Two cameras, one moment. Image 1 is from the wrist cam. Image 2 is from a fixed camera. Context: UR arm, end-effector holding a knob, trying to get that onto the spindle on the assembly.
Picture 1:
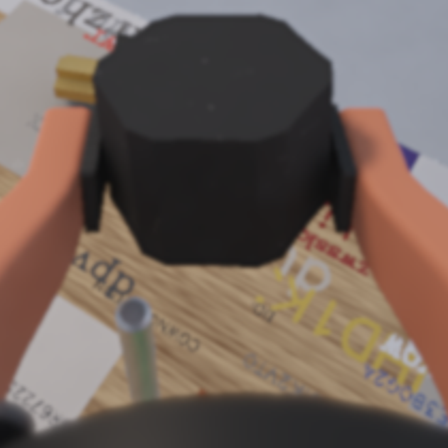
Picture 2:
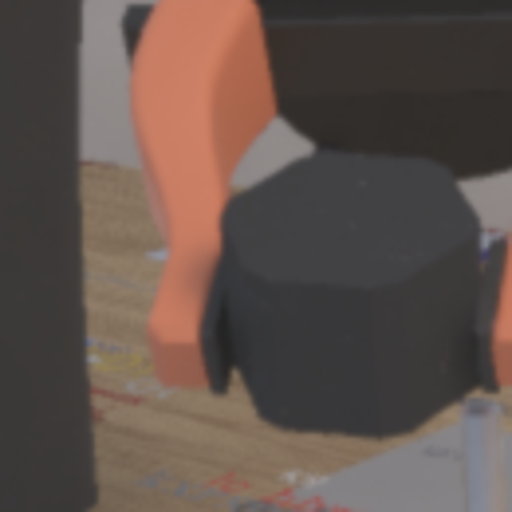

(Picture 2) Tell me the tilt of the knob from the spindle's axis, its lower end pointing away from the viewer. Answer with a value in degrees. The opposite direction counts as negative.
18
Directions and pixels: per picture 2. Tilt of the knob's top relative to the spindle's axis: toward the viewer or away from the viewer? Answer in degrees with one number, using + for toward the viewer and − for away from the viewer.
18
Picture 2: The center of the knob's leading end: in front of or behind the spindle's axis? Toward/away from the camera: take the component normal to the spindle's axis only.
In front
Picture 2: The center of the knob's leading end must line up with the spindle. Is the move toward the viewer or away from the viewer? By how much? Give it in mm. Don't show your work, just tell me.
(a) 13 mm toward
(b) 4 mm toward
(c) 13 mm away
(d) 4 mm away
c
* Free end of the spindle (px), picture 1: (133, 312)
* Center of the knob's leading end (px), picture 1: (217, 193)
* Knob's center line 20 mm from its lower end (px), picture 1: (213, 89)
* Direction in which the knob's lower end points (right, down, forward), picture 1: [0.05, 0.82, 0.57]
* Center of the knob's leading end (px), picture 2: (360, 368)
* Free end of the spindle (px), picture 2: (480, 403)
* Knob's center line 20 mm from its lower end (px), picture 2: (350, 240)
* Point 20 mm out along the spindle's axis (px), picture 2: (472, 261)
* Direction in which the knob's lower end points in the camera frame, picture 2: [0.07, 0.83, 0.56]
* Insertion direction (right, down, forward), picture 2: [0.07, 0.96, 0.28]
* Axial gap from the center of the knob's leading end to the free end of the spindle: 10 mm
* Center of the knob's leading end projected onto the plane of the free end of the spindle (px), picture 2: (364, 439)
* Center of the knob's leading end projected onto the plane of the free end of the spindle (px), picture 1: (216, 223)
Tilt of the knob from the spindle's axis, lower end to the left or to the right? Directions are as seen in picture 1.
Right
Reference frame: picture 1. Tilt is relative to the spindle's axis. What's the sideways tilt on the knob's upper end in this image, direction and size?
Left, 2°
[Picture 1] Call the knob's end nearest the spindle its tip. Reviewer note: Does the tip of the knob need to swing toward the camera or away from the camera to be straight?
The tip needs to swing 17° away from the camera.
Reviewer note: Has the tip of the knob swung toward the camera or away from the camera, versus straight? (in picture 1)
The tip has swung 17° toward the camera.
